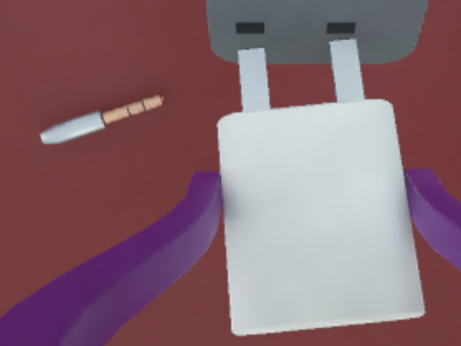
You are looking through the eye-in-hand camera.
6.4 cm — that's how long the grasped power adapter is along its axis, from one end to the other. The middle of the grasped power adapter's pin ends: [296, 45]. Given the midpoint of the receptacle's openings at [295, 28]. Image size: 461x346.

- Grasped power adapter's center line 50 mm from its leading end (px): [320, 255]
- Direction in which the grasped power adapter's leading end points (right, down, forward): [-0.09, -0.93, 0.35]
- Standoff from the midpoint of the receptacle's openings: 4 mm
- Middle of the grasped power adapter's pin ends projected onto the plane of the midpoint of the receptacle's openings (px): [296, 33]
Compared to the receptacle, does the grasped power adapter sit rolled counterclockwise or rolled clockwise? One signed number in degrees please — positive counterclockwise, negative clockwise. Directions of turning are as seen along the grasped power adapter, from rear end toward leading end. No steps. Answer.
3
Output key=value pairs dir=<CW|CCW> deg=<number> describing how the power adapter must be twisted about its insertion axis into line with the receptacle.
dir=CW deg=3
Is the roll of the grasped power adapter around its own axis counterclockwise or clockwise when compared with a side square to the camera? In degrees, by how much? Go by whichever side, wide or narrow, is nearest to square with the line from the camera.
Clockwise, 2°
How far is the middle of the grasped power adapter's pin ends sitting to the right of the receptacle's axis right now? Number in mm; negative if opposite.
0
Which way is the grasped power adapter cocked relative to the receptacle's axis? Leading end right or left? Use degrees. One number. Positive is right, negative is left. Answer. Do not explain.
-4
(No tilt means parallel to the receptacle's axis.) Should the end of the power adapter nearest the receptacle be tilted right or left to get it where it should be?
right
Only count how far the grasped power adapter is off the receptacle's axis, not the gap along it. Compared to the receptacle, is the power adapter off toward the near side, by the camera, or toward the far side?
Toward the far side, 2 mm.
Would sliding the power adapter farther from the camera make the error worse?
Yes
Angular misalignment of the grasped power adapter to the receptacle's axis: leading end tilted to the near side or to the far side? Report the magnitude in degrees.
Near side, 12°
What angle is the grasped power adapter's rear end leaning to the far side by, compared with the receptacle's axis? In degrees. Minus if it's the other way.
12
